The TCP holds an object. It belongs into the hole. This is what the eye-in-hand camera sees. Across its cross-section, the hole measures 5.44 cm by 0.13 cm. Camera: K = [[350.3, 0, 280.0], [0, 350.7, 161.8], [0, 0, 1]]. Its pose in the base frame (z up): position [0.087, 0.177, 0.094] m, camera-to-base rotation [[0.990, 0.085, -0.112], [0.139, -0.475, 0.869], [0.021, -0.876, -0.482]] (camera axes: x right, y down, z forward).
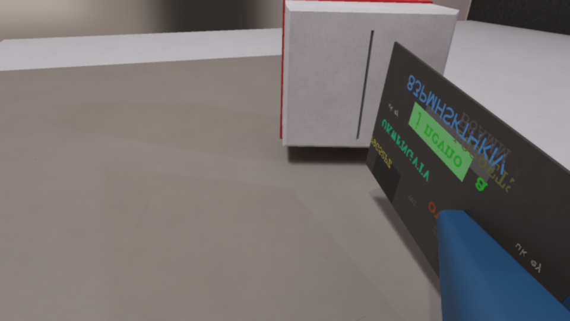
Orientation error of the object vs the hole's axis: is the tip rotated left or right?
Left

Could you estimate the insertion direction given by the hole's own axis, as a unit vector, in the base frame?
[-0.14, 0.99, 0.00]

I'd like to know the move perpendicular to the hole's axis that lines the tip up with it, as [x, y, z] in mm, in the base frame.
[2.1, 0.3, -2.6]

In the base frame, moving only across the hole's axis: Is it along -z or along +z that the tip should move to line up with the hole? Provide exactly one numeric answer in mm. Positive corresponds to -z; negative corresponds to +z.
+2.6

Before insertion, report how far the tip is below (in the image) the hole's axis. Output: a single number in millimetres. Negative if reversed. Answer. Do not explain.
-2.7

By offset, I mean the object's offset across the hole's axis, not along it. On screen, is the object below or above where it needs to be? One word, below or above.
above

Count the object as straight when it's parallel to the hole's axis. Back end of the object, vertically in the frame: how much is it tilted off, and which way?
9°, down

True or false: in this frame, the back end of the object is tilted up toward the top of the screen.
False

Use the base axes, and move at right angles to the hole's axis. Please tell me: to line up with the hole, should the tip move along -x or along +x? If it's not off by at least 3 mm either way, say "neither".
neither
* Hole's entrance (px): (364, 89)
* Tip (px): (379, 109)
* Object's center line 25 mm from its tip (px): (409, 145)
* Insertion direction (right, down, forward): [0.00, -0.48, 0.88]
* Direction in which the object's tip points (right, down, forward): [-0.21, -0.61, 0.77]
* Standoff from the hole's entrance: 35.3 mm
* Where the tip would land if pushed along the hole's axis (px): (360, 83)
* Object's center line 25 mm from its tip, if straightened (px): (397, 135)
